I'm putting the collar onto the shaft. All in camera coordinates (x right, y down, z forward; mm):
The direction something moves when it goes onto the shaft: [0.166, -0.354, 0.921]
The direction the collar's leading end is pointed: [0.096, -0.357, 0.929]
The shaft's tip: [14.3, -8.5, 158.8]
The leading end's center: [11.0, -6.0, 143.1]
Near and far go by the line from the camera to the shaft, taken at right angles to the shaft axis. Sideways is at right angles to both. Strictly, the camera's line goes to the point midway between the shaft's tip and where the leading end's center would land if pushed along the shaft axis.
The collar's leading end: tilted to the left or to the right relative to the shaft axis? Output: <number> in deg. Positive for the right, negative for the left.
-4

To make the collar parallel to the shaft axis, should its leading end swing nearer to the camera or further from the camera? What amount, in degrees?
1 degree nearer

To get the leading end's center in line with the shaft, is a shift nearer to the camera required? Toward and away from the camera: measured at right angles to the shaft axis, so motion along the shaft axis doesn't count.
No

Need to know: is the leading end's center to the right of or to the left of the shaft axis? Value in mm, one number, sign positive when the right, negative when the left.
-1.5
